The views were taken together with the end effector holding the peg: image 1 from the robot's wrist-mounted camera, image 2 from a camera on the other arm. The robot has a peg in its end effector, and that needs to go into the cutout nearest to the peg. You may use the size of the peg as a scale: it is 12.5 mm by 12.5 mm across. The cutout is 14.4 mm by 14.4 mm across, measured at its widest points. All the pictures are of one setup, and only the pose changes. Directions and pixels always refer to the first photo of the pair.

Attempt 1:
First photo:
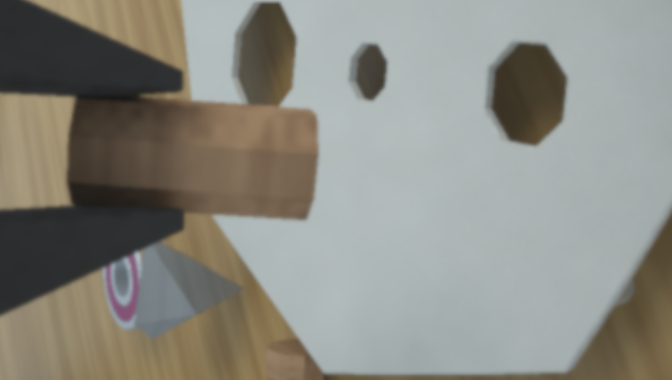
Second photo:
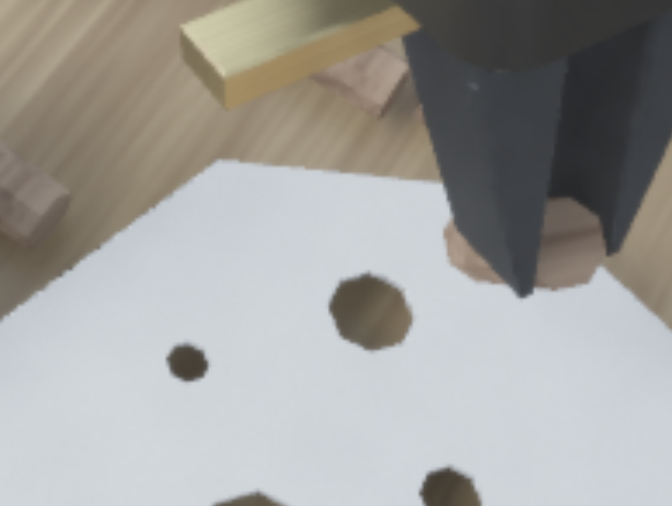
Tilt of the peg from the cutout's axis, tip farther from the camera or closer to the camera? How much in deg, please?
28 degrees closer
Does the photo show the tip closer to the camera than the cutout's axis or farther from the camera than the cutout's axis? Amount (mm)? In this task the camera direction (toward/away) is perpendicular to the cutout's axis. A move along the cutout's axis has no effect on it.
6.2 mm farther
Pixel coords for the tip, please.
x=309, y=164
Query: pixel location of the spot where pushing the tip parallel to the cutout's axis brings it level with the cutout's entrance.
x=489, y=159
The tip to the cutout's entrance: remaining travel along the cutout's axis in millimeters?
32.9 mm

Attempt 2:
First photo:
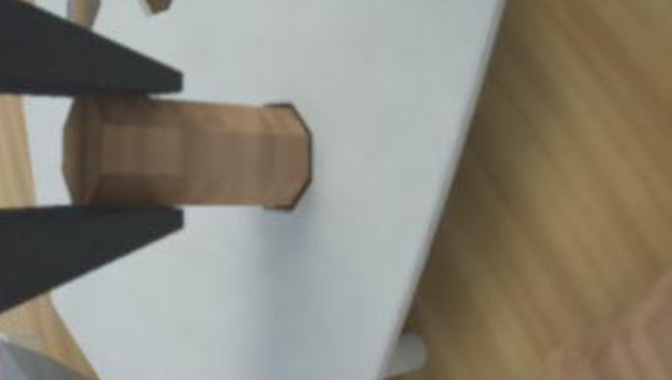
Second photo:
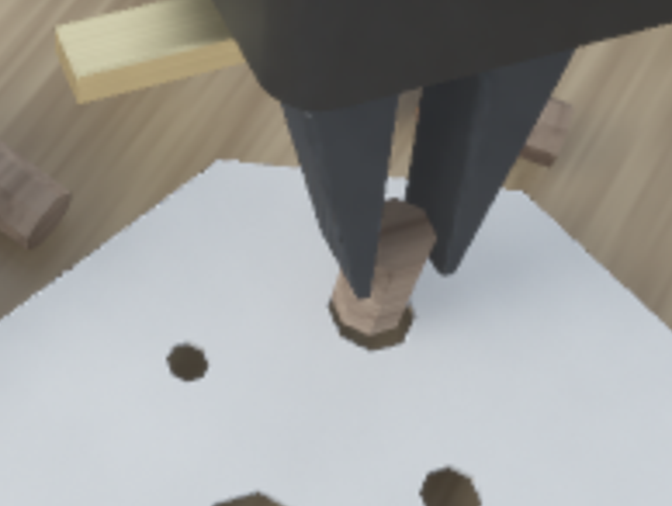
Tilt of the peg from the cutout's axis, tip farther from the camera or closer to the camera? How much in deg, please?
1 degree closer
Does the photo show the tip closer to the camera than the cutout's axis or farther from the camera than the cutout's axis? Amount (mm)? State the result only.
1.7 mm closer
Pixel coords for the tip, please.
x=278, y=157
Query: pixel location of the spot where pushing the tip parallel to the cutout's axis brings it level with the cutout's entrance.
x=285, y=156
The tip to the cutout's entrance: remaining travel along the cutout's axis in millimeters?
1.1 mm
